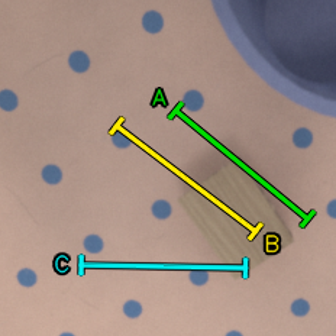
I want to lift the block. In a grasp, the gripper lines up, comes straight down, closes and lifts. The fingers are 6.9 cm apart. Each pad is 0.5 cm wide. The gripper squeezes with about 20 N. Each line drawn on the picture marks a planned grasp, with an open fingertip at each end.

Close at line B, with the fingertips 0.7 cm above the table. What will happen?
A finger hits the block on the way in.
